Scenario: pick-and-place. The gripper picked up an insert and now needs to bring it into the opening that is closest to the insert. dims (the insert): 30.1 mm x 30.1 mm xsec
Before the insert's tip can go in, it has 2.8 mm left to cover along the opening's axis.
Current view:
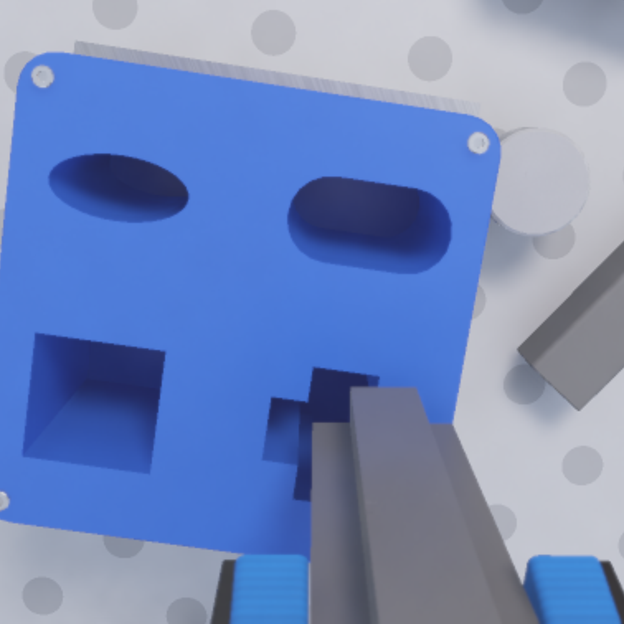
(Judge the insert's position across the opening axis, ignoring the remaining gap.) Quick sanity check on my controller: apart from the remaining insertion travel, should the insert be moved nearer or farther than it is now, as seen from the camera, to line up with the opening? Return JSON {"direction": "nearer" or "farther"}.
{"direction": "nearer"}
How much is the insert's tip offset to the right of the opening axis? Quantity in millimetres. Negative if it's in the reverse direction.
9.5
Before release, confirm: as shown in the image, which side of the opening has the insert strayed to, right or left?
Right
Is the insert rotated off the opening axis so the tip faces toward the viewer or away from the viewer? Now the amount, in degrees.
0.1 degrees away
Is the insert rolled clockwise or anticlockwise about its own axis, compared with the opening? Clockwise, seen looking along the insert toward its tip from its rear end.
Anticlockwise
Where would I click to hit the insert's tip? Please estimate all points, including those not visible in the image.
(381, 452)
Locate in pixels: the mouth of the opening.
(335, 438)
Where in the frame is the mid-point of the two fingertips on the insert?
(412, 607)
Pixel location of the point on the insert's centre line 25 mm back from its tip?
(390, 501)
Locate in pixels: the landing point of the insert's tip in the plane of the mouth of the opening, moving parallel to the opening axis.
(380, 447)
